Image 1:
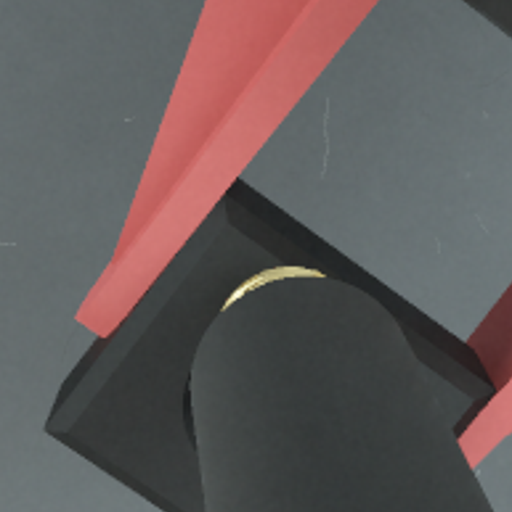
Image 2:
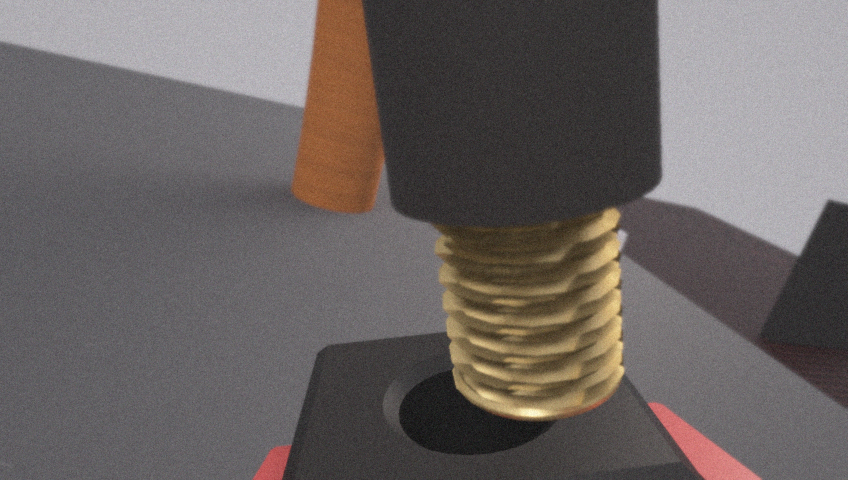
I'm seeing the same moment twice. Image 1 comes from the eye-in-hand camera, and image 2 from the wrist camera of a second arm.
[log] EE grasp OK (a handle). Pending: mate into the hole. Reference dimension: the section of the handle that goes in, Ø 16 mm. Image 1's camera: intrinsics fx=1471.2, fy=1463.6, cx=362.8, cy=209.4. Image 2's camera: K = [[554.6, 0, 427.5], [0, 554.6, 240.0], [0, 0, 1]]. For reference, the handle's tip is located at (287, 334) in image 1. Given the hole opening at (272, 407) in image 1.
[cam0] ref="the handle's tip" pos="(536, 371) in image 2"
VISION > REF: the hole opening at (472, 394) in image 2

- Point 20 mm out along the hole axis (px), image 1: (276, 469)
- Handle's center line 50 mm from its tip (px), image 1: (342, 510)
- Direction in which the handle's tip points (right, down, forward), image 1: [-0.13, -0.18, 0.97]
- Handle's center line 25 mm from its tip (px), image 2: (513, 100)
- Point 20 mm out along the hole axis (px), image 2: (458, 227)
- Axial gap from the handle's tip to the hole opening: 8.0 mm
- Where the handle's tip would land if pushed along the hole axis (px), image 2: (539, 442)
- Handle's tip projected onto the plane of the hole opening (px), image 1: (285, 315)

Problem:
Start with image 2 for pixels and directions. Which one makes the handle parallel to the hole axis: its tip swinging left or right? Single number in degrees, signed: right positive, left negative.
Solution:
-2.2

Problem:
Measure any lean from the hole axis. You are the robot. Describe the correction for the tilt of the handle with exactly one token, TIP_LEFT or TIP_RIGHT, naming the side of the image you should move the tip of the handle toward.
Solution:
TIP_LEFT

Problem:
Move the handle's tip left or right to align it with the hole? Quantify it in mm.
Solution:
Left, 6.7 mm

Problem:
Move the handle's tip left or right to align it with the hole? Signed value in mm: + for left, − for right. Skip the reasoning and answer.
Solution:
6.7

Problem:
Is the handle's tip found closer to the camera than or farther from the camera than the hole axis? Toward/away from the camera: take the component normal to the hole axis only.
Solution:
Closer

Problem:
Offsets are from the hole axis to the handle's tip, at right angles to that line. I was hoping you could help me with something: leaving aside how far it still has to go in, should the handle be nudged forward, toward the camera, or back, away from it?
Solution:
back

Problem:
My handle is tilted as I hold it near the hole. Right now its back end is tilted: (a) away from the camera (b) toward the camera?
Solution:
b

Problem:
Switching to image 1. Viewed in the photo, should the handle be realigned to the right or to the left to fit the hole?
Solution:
Left

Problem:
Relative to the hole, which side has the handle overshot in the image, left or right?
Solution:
Right

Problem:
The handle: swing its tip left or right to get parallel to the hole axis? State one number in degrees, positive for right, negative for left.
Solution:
3.1
